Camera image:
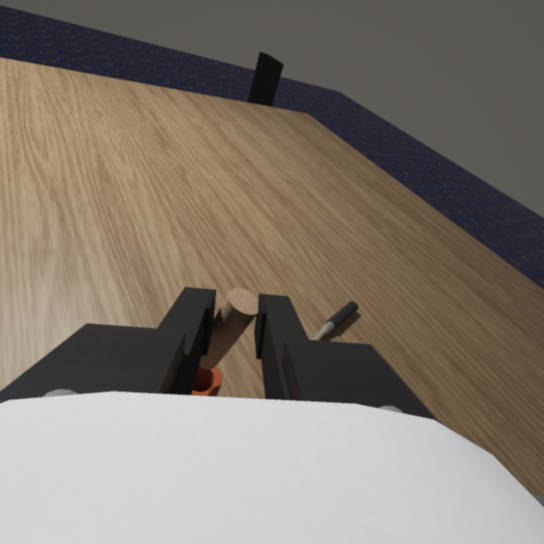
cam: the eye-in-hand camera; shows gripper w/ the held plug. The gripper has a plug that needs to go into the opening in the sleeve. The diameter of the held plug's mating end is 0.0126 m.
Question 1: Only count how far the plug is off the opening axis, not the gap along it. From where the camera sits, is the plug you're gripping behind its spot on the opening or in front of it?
Behind
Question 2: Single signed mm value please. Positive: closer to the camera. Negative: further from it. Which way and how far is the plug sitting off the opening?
-1.6
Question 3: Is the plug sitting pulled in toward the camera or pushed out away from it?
Pushed out away from the camera, 1.6 mm.
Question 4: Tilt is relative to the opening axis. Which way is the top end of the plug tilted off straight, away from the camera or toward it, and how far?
Away from the camera, 7.1 degrees
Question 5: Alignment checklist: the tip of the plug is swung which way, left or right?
left
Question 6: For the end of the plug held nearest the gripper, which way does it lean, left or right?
right
